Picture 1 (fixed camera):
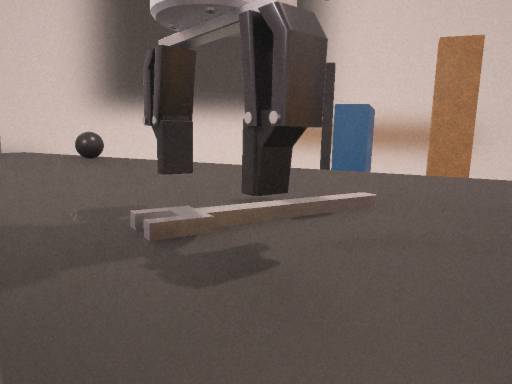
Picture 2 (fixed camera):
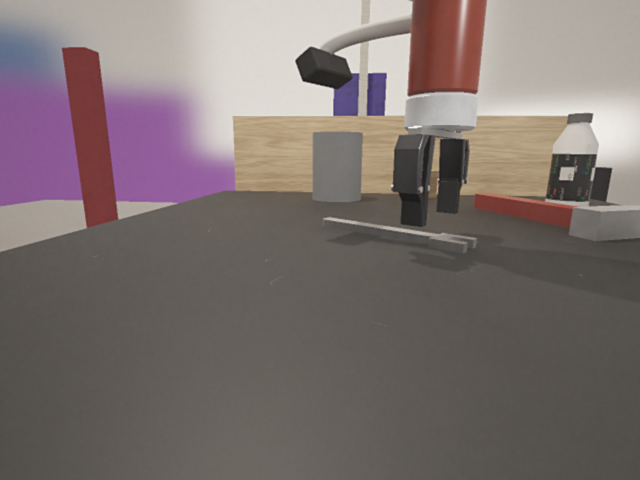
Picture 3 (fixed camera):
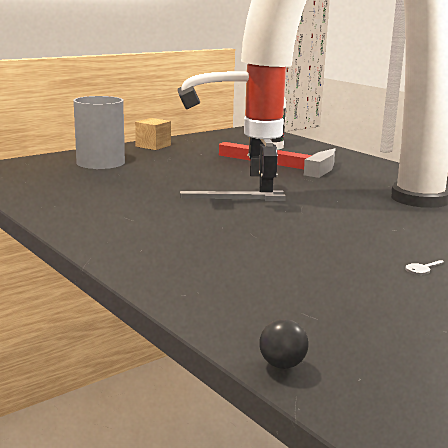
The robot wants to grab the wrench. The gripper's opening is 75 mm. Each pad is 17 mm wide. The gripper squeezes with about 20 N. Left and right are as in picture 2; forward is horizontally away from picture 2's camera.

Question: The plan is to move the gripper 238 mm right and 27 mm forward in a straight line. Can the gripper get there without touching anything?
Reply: No.
